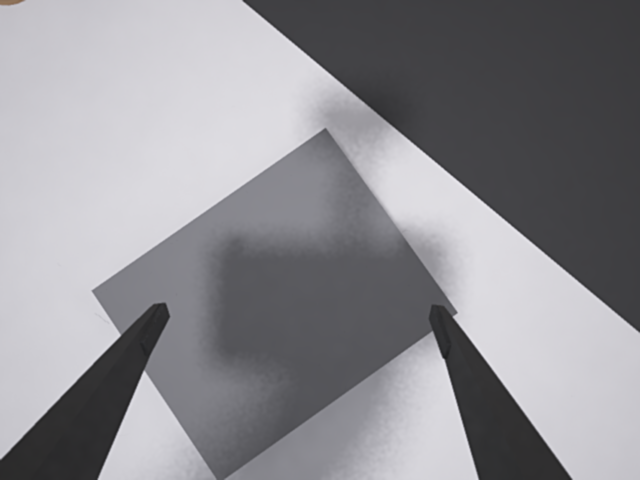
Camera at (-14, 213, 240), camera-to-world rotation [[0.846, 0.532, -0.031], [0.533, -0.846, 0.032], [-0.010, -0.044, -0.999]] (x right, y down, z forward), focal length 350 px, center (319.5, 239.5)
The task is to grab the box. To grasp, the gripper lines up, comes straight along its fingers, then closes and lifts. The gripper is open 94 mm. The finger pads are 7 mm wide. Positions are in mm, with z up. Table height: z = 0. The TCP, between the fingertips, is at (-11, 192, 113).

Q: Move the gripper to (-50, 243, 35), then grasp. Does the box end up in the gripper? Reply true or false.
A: false

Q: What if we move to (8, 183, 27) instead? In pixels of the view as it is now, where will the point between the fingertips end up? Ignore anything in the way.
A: (327, 316)

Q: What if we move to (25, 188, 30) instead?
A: (355, 326)

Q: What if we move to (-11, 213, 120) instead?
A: (330, 260)

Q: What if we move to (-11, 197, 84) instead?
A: (309, 289)

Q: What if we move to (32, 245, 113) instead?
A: (478, 248)

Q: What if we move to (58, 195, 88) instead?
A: (443, 381)

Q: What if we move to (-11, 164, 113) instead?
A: (256, 376)

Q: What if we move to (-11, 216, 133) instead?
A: (336, 252)
